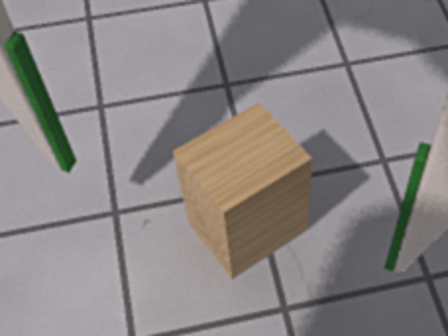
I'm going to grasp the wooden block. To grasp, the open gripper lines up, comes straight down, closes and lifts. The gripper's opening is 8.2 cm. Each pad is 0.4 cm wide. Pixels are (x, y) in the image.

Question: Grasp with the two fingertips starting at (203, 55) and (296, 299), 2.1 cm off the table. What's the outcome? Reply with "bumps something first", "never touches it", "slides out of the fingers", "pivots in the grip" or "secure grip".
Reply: secure grip
